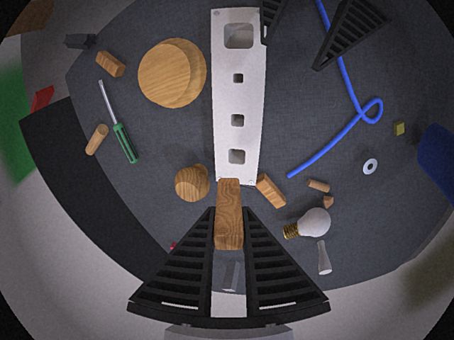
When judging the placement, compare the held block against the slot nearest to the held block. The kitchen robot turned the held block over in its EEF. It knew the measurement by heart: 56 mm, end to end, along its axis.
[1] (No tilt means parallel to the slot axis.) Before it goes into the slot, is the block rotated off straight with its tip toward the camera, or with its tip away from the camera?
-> It's rotated with its tip away from the camera.

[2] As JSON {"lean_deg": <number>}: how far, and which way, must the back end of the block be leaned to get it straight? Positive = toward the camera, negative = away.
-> {"lean_deg": -3}

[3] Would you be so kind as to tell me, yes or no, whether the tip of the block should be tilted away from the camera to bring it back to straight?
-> No

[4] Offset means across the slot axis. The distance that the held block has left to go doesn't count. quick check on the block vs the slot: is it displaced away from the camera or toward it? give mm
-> away from the camera, 2 mm

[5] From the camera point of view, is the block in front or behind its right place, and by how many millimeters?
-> Behind, 2 mm

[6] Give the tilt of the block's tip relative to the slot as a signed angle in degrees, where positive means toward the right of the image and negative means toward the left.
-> -10°

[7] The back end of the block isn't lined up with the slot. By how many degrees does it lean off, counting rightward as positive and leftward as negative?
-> +10°

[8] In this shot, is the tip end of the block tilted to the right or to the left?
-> It's tilted to the left.
